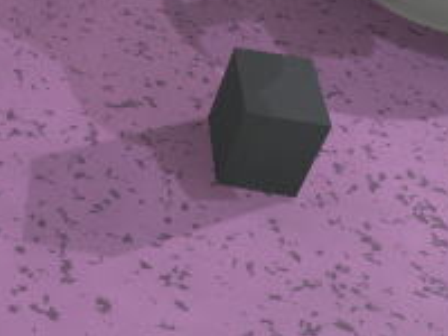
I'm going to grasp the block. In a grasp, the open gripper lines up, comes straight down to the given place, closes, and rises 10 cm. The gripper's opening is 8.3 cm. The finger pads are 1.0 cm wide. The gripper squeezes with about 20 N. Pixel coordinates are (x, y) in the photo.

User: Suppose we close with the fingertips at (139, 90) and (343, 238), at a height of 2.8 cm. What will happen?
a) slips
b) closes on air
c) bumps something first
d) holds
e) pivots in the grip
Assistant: b
